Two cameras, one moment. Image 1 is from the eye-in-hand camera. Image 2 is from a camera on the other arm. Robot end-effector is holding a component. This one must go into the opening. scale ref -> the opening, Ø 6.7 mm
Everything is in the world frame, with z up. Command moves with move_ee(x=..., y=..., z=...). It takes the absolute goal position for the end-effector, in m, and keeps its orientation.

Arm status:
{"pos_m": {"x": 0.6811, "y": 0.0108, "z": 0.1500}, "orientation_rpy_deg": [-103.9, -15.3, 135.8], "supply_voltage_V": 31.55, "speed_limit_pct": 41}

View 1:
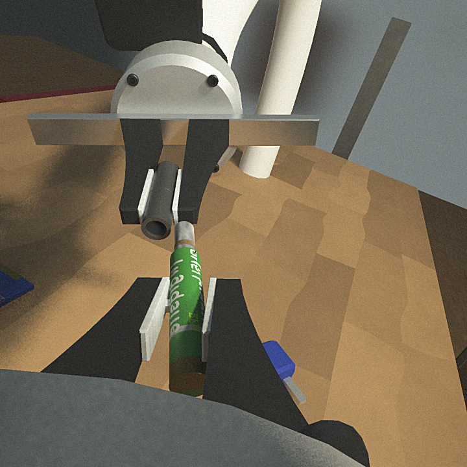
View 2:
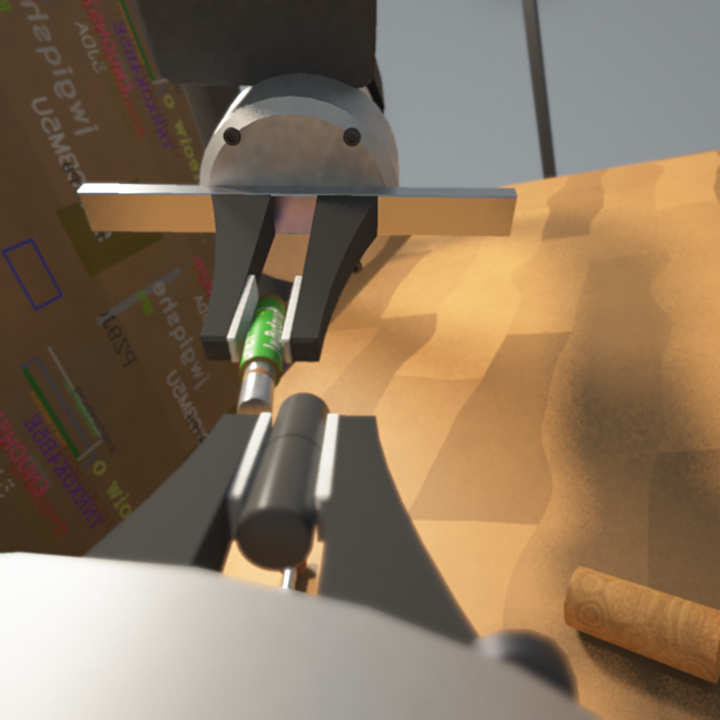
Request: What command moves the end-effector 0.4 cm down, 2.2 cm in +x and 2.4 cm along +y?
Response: move_ee(x=0.7031, y=0.0348, z=0.1460)
